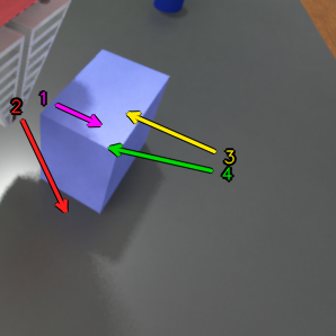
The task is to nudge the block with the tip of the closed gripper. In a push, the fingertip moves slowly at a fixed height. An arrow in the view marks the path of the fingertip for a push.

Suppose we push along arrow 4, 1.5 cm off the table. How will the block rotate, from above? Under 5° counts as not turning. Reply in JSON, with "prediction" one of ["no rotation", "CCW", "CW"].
{"prediction": "no rotation"}
